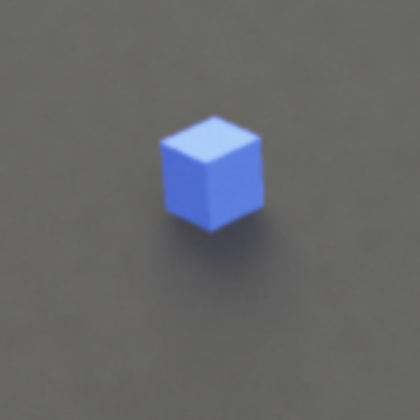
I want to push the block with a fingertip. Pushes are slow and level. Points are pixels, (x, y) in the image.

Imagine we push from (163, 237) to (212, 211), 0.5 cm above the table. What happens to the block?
It slides, and turns counterclockwise by about 15° (seen from above).
